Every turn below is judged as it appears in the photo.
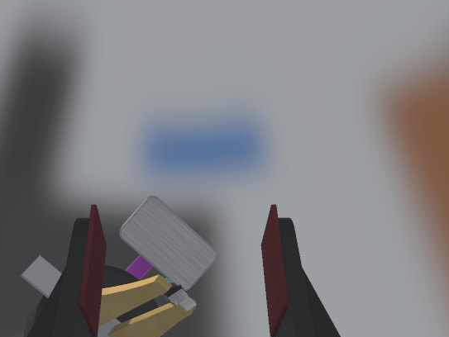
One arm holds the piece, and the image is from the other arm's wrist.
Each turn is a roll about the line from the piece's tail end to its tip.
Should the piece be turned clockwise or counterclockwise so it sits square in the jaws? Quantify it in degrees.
Counterclockwise, 17°
